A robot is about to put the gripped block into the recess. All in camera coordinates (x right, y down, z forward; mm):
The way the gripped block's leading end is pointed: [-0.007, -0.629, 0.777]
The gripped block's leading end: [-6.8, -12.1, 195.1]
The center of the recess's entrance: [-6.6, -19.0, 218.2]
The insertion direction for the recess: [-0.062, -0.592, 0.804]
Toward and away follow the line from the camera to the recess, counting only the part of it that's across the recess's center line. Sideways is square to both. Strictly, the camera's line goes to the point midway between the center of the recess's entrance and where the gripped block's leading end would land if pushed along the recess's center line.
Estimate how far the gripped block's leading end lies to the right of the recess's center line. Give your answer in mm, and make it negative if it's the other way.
-1.3
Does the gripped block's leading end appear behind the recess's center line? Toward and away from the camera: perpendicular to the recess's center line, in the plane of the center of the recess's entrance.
no
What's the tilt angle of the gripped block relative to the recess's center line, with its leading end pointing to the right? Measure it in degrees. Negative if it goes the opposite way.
3.2
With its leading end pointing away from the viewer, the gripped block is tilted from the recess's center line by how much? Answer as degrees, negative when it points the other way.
-2.5
